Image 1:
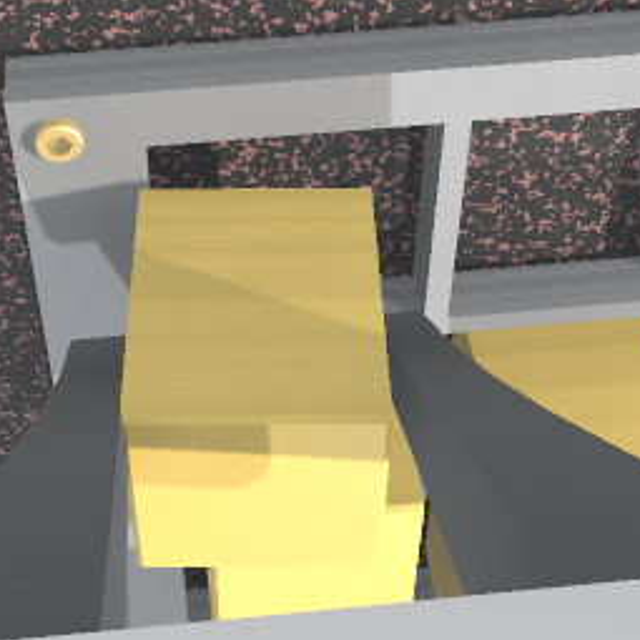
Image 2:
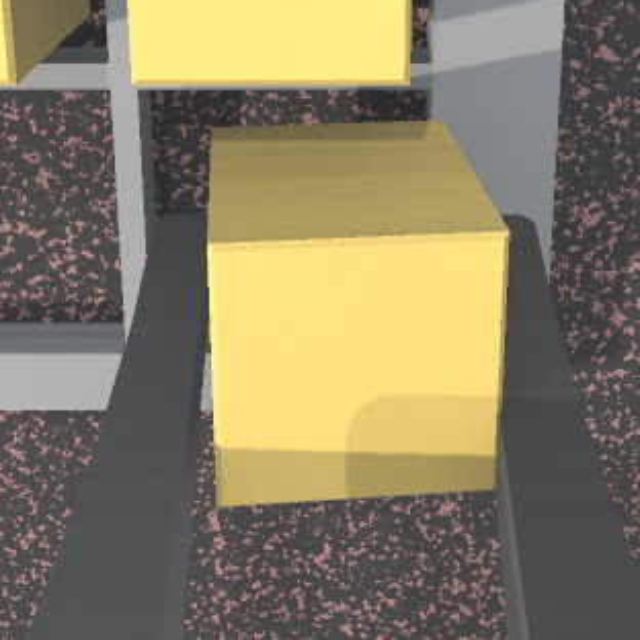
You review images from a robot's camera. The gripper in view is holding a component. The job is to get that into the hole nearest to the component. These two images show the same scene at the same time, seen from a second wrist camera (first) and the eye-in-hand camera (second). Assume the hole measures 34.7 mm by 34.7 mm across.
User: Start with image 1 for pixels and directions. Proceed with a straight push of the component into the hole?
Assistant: Not yet. Swing the component's tail end 6° to the right, pivoting on its leading end. Move the component 5.2 mm to the right. Then guide it straight in.

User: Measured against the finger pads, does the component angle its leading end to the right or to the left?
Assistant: right
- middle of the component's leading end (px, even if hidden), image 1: (256, 264)
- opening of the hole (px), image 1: (295, 239)
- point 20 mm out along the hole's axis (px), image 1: (317, 366)
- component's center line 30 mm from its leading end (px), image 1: (257, 471)
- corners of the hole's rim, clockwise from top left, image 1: (145, 146), (444, 123), (423, 320), (163, 342)
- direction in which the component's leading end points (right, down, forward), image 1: [0.01, -0.67, 0.75]
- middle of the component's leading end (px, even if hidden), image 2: (328, 228)
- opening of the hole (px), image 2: (286, 226)
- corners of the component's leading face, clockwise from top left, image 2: (216, 130), (436, 123), (431, 320), (223, 330)
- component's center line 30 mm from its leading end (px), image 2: (356, 356)
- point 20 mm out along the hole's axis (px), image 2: (277, 301)
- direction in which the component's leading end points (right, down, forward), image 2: [-0.10, -0.28, 0.96]
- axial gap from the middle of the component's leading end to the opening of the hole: 2.8 mm
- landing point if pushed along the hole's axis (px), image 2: (328, 219)
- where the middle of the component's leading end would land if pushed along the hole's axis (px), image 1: (254, 248)
